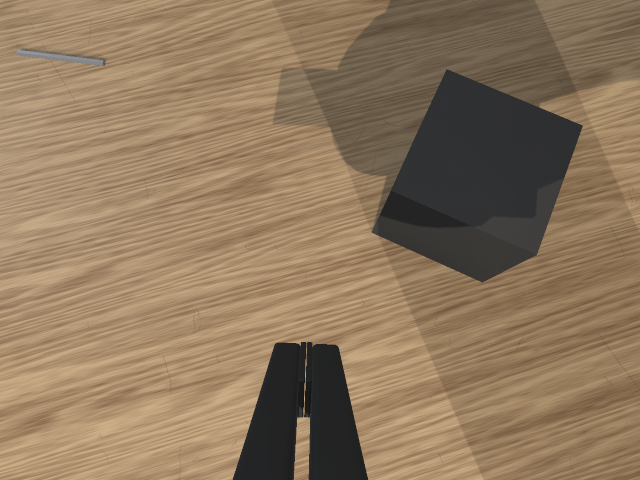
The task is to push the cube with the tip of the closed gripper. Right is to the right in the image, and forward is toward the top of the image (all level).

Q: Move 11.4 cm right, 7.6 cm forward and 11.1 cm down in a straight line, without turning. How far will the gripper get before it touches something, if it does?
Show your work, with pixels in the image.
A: Path of the gripper's tip: (306, 359) to (523, 216)
Height above the table: 11.7 cm to 0.6 cm
After 10.6 cm, a finger hits the cube at (490, 242).
Answer: About 10.6 cm
